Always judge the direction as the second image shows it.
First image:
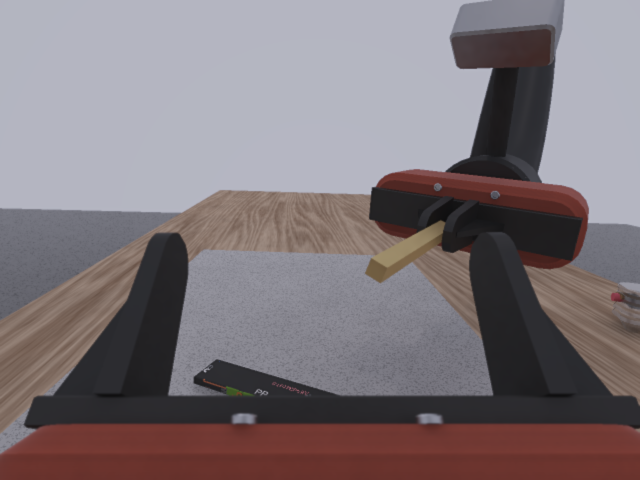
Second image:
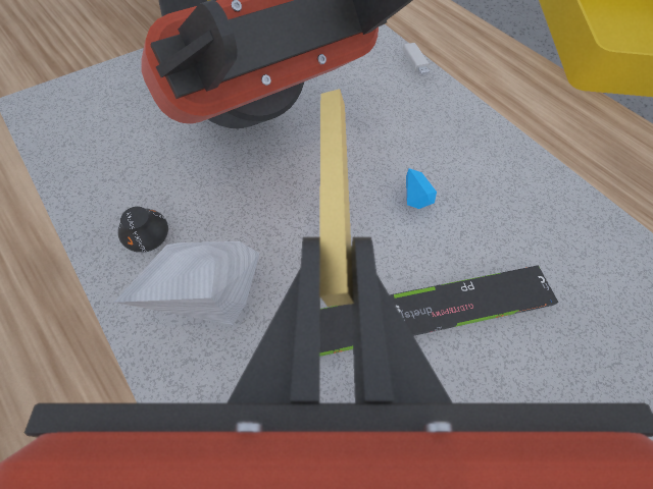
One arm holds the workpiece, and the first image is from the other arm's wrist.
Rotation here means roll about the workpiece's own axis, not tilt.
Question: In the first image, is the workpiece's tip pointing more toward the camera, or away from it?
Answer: toward
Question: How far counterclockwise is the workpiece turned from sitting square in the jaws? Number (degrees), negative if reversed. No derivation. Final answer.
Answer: 16.7
